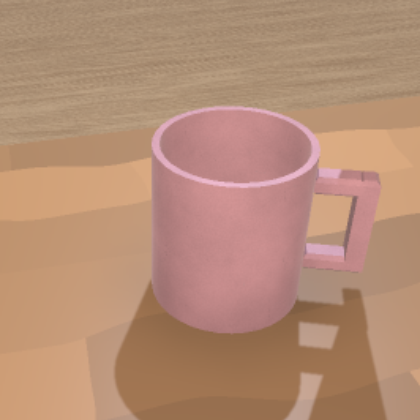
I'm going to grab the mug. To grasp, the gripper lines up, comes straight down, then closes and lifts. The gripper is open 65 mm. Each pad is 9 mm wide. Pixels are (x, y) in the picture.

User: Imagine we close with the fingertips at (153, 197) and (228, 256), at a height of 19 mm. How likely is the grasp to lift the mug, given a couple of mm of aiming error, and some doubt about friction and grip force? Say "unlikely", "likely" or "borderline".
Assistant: likely
